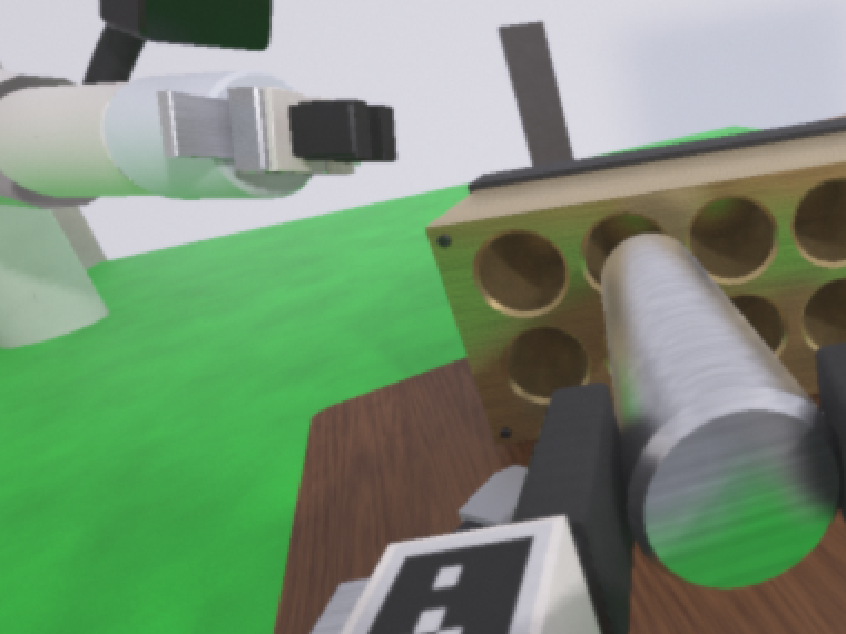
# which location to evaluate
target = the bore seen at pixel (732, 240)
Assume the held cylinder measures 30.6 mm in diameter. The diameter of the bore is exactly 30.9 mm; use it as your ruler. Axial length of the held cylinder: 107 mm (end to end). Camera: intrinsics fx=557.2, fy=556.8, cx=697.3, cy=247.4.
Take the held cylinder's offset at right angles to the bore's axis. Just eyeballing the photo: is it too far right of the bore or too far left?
It's too far left.
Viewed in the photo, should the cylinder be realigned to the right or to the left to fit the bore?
Right
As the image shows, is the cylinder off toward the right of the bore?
No
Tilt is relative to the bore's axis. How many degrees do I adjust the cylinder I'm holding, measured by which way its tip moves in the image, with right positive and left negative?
9°
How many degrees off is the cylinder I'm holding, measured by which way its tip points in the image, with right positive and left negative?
-9°
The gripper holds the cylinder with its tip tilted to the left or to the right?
The tip is tilted to the left.
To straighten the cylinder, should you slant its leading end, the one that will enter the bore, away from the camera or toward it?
toward
